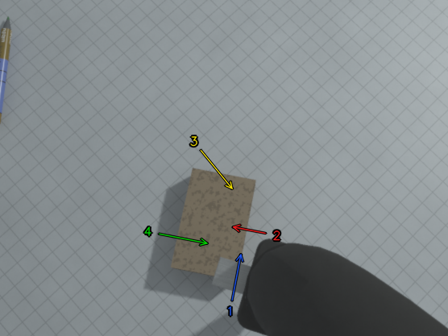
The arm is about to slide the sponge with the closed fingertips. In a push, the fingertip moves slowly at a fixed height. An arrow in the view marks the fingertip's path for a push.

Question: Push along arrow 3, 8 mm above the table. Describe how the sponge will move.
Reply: It slides, and turns clockwise by about 10° (seen from above).
